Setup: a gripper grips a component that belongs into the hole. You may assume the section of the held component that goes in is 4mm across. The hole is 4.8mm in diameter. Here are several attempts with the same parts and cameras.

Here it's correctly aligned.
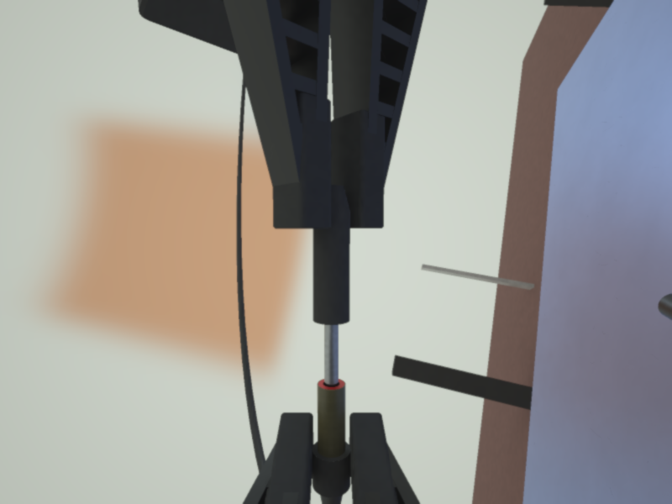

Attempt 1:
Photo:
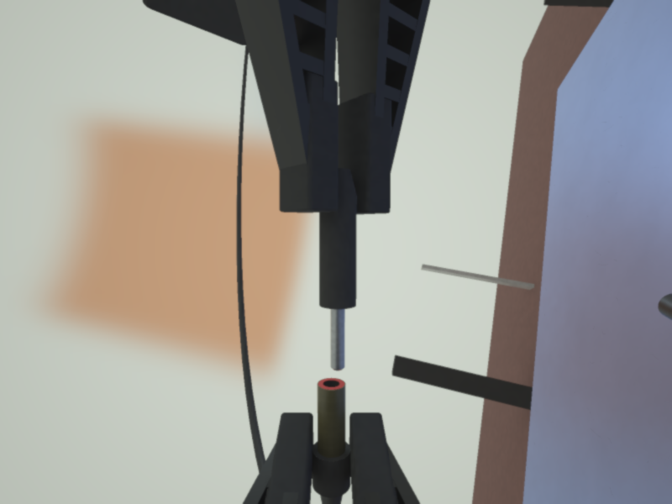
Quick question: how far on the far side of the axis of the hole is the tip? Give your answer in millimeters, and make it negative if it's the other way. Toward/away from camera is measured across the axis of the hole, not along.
-0.3
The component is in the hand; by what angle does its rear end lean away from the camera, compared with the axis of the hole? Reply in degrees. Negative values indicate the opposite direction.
0.0
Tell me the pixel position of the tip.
(337, 368)
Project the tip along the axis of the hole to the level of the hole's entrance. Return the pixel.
(337, 384)

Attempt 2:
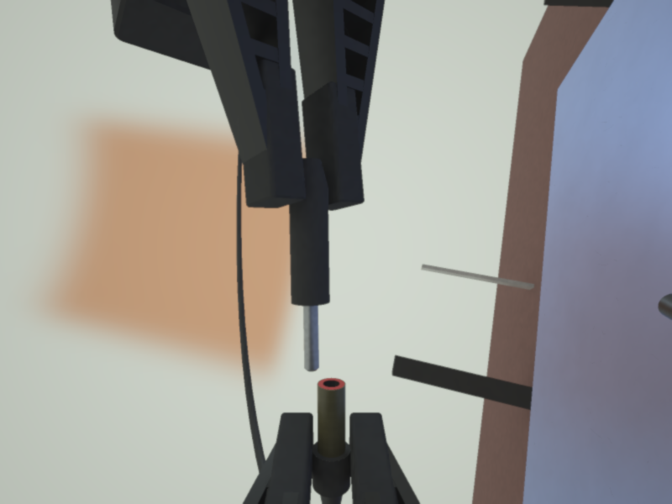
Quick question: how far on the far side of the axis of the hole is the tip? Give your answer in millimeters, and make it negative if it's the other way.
-5.3
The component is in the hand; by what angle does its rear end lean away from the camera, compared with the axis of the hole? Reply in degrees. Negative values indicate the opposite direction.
1.2
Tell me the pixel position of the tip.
(311, 369)
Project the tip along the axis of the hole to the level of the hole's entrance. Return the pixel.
(311, 392)

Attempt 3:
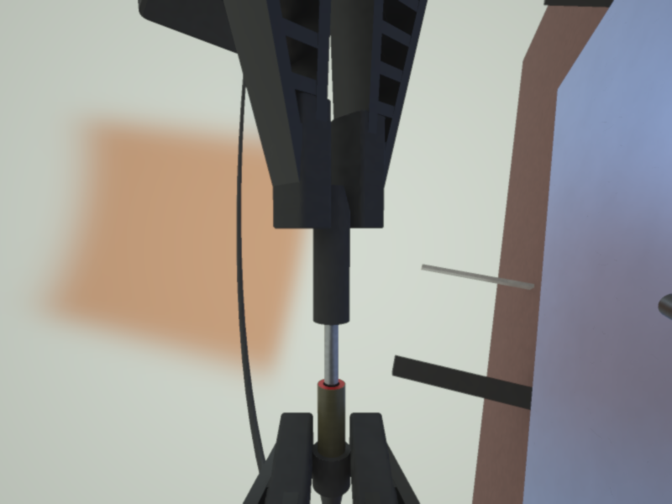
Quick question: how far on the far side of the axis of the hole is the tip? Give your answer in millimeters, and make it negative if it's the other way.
-0.2
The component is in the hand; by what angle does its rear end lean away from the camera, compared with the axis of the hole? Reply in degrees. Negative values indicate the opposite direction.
0.0
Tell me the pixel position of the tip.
(331, 383)
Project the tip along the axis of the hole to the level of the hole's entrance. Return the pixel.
(331, 384)

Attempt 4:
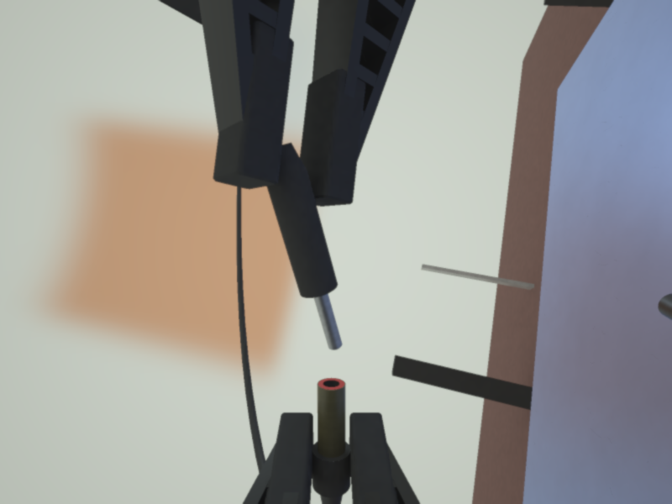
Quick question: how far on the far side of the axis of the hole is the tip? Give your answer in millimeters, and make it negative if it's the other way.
-1.6
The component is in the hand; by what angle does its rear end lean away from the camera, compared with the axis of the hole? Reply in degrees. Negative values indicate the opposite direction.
-13.6
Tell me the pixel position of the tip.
(335, 347)
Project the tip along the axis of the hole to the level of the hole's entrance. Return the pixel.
(335, 386)

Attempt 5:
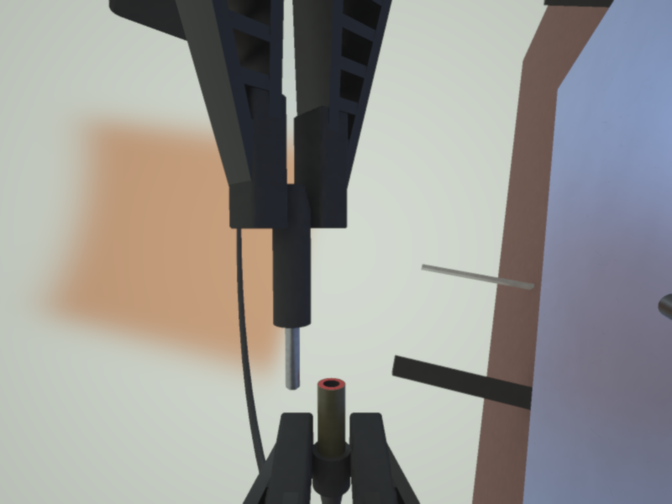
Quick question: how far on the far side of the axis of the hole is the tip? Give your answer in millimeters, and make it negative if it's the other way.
-2.4
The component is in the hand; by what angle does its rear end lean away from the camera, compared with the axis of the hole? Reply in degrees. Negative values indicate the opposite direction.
0.0
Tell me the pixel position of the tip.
(292, 388)
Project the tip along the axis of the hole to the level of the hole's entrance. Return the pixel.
(292, 388)

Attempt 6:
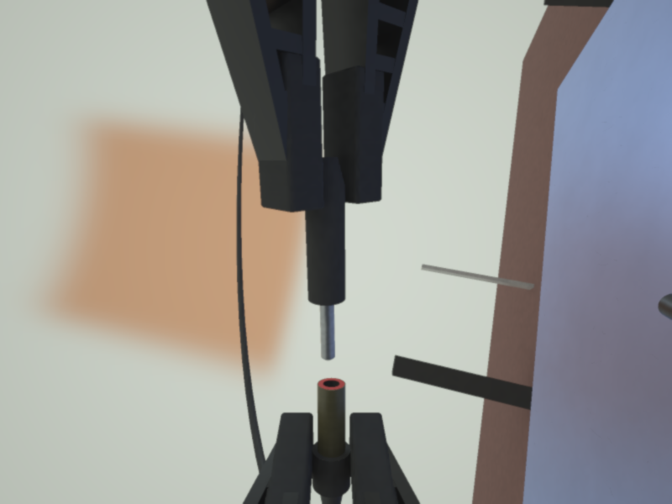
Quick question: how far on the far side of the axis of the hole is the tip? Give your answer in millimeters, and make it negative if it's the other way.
0.8
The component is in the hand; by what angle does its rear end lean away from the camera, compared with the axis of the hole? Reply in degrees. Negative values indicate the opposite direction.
-10.6
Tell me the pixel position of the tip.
(328, 358)
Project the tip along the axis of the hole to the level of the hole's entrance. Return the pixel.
(328, 382)

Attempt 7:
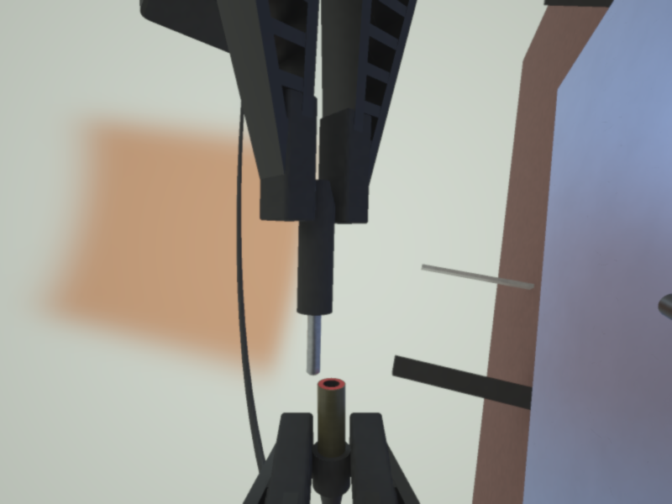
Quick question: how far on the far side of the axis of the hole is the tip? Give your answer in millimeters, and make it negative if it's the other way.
2.3
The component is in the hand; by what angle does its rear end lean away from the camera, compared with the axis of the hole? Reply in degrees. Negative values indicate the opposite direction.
1.0
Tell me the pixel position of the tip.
(313, 373)
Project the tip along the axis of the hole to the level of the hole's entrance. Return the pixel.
(313, 380)
